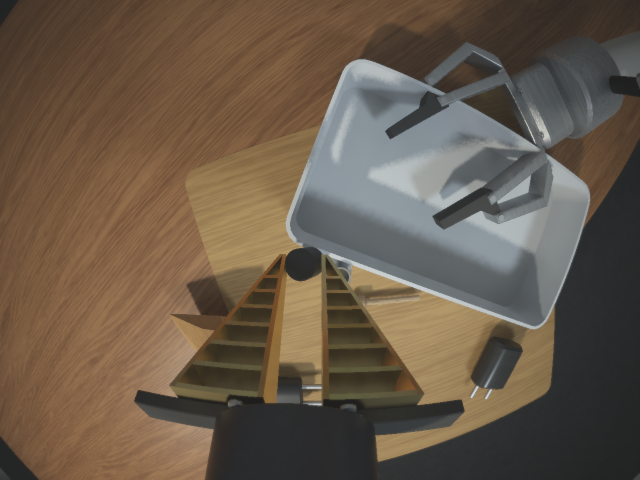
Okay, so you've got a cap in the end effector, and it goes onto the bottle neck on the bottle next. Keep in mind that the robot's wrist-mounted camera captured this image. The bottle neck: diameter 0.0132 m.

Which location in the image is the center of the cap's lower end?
[310, 261]
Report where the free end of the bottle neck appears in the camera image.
[340, 277]
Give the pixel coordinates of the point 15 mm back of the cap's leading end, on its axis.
[301, 264]
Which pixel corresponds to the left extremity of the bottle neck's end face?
[329, 277]
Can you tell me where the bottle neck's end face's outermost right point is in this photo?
[351, 277]
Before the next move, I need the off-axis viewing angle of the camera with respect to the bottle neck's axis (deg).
16°
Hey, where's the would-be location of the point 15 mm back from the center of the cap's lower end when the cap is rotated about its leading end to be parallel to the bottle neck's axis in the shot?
[309, 268]
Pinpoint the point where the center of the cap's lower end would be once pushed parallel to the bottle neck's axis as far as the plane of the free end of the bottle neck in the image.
[310, 260]
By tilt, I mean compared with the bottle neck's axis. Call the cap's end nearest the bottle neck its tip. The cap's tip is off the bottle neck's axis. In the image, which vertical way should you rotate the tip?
Up
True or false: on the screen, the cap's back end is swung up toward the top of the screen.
True
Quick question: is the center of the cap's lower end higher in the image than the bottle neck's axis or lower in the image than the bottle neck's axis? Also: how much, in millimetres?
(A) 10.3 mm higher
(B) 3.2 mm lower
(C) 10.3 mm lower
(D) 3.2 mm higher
A
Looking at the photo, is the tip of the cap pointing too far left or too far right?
It's pointing too far right.
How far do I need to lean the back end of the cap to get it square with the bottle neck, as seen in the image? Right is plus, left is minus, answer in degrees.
17°
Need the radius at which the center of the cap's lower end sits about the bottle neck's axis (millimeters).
20.5 mm
